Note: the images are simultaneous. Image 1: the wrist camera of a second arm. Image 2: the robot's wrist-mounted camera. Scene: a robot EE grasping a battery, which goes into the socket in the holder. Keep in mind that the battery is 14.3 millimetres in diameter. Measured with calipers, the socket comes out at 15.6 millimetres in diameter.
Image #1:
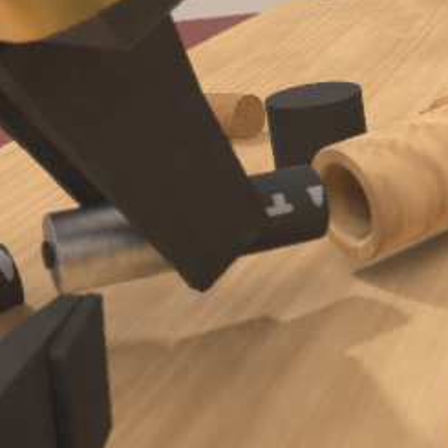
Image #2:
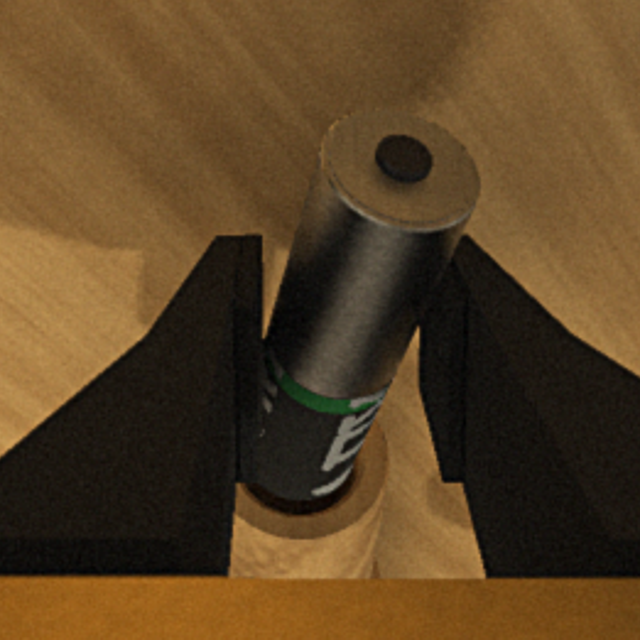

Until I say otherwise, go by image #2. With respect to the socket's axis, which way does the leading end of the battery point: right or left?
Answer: Left

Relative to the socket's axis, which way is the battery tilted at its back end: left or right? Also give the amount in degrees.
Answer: Right, 8.5°

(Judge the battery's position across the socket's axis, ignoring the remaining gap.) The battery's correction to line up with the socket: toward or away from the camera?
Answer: Away

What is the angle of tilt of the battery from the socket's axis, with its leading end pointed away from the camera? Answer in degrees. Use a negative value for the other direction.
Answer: 4.8

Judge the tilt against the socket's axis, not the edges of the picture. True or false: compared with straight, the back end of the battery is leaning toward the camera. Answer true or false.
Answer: true
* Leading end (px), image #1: [313, 201]
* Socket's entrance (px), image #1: [343, 205]
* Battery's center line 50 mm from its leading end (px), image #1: [51, 254]
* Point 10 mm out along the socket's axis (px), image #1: [301, 221]
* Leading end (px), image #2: [295, 442]
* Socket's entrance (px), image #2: [298, 452]
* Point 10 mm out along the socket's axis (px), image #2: [301, 404]
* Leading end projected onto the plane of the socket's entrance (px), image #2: [293, 475]
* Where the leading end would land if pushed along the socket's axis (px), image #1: [343, 190]

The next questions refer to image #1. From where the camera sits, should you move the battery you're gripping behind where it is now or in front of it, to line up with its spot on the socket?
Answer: Behind

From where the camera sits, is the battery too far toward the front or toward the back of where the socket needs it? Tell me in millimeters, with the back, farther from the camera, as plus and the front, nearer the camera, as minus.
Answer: -1.9 mm
